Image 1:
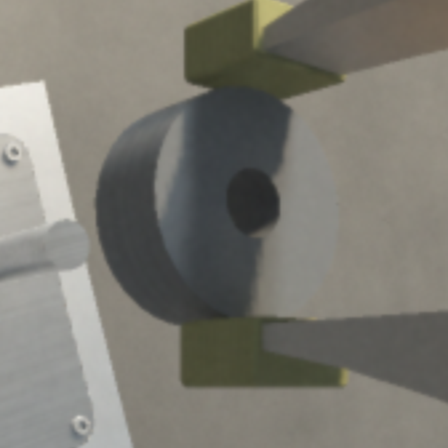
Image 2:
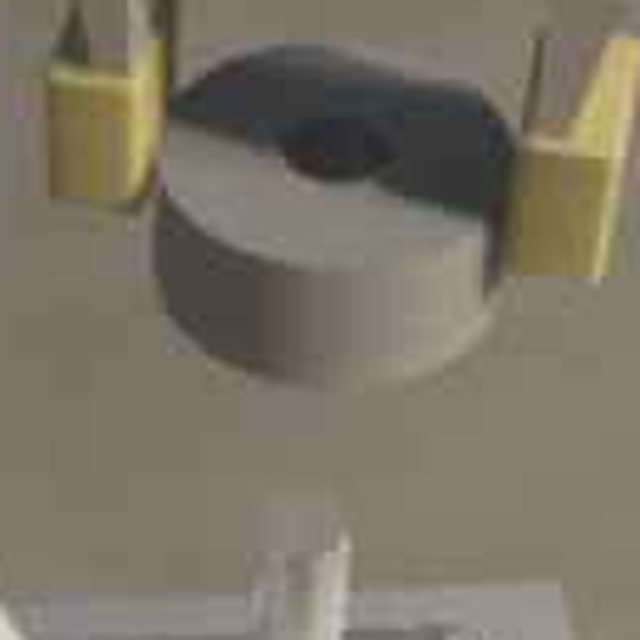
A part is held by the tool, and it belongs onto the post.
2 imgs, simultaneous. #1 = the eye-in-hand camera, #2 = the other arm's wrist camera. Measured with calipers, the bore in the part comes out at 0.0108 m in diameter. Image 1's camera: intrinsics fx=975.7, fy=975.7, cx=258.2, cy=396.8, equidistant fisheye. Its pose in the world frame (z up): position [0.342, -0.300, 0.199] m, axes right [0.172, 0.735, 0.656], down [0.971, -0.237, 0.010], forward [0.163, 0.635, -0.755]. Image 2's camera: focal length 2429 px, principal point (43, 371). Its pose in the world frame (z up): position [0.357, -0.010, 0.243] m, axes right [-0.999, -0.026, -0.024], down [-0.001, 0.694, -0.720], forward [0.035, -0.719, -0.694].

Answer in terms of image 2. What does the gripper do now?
It's lined up and straight, so guide it straight on.

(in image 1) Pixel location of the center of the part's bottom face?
(189, 216)

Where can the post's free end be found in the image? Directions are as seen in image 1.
(67, 244)

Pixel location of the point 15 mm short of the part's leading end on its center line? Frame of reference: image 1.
(248, 203)

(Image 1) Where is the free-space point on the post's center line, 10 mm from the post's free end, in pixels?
(94, 238)

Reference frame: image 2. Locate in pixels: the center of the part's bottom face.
(325, 271)

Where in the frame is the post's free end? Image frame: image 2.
(306, 523)

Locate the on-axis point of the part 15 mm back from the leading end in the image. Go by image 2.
(334, 160)

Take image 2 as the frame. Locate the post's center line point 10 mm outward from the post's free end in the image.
(311, 463)

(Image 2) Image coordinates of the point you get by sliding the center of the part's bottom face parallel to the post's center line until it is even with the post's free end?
(306, 524)

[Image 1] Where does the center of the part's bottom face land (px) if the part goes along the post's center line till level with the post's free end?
(68, 244)
